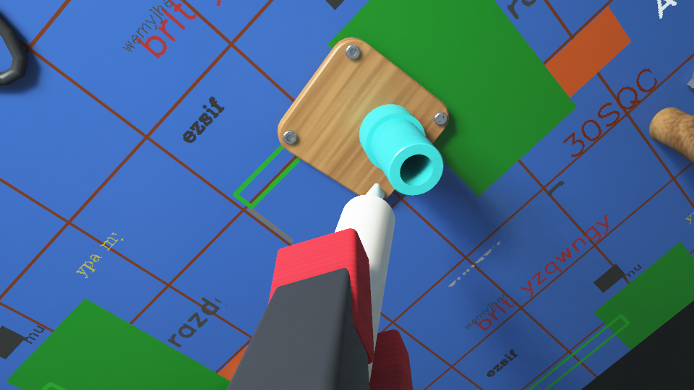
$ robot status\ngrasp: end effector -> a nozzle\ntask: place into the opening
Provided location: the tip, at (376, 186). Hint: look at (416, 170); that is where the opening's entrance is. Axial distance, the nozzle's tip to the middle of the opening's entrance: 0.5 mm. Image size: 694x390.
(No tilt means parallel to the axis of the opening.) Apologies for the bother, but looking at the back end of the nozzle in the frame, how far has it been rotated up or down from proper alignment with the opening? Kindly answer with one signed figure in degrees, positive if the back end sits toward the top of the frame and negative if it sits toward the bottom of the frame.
+3°
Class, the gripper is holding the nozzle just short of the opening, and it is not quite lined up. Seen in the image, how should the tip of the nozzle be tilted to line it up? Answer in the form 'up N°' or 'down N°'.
up 3°
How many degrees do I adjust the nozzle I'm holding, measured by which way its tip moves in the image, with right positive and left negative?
-19°
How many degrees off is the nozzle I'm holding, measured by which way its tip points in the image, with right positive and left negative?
19°
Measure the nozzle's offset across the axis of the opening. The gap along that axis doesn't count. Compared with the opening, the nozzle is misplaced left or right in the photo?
Left
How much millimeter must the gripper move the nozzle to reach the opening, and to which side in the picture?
14 mm to the right
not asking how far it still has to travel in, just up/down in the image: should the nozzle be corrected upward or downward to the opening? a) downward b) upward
b
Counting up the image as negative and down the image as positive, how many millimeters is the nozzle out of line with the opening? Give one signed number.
+4 mm
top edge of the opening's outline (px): (417, 154)
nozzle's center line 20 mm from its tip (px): (370, 210)
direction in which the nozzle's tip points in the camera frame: [0.15, -0.39, 0.91]
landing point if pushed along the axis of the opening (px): (376, 185)
